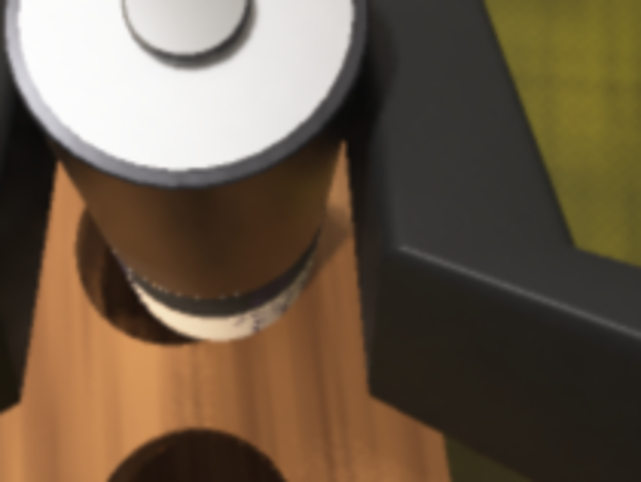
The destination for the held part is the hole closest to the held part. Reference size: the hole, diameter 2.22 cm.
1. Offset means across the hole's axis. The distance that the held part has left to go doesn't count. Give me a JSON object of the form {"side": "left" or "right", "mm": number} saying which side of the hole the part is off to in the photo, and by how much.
{"side": "right", "mm": 5}
